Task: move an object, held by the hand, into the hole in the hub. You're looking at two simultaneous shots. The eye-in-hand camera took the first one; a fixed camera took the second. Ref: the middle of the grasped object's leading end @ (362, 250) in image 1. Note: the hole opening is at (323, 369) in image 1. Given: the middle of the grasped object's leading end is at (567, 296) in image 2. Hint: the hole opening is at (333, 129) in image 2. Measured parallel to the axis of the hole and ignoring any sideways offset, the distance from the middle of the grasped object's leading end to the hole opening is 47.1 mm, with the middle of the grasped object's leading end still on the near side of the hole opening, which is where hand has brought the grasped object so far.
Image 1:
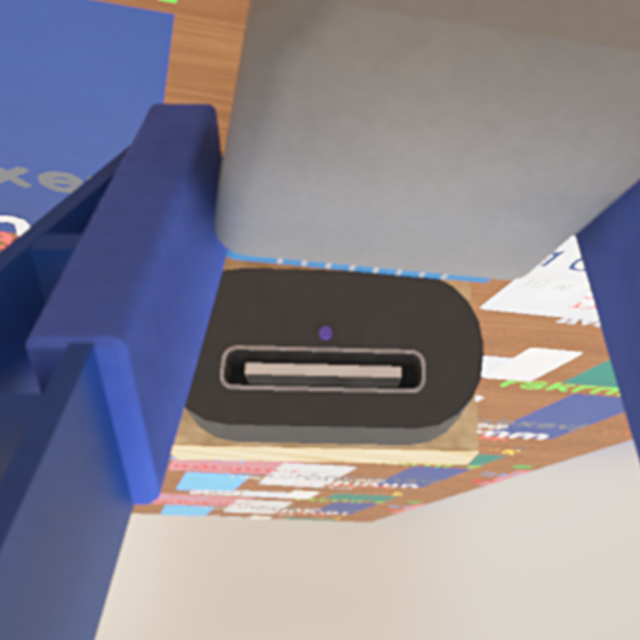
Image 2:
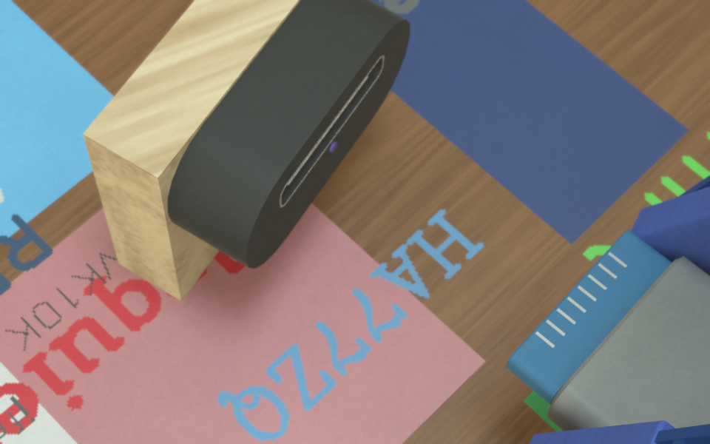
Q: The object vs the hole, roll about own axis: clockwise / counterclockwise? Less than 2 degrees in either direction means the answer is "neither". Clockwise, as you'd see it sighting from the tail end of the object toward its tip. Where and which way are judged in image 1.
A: neither

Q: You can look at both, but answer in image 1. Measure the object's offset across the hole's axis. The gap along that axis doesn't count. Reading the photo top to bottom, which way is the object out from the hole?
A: Toward the top

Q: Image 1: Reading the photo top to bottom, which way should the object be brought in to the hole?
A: Toward the bottom

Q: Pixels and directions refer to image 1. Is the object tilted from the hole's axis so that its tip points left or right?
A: left

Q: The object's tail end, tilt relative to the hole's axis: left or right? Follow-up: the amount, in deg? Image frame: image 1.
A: 10.5 degrees right

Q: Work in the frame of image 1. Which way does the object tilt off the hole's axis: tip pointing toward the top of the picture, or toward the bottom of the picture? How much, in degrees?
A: 0.3 degrees up
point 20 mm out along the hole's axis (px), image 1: (322, 334)
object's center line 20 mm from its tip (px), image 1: (407, 175)
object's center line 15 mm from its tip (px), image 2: (643, 356)
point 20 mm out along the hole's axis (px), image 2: (436, 187)
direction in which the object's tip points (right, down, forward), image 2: [-0.74, -0.61, 0.28]
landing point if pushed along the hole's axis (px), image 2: (318, 156)
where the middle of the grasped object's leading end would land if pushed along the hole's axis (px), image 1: (353, 357)

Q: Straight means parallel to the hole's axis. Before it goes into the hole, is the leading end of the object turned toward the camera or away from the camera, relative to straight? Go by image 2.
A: away
